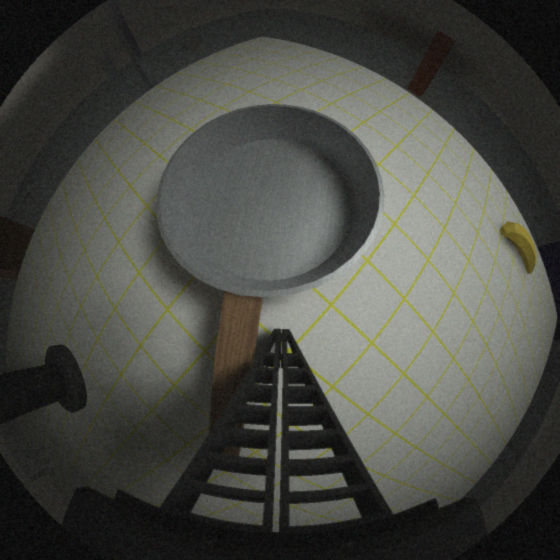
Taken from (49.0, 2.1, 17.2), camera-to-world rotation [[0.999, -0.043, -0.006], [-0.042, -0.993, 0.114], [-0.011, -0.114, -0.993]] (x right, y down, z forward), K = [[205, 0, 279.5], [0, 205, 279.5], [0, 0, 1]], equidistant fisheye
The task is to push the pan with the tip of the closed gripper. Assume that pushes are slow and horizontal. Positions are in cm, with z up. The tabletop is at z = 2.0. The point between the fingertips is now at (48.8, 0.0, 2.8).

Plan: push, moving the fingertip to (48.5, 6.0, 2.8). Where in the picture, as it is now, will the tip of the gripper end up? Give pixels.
(273, 249)

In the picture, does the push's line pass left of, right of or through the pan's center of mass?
Through it

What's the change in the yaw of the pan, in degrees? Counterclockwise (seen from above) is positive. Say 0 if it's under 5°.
0

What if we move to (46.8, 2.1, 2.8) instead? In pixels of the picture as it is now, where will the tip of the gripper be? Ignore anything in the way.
(252, 303)

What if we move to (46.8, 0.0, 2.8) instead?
(252, 332)
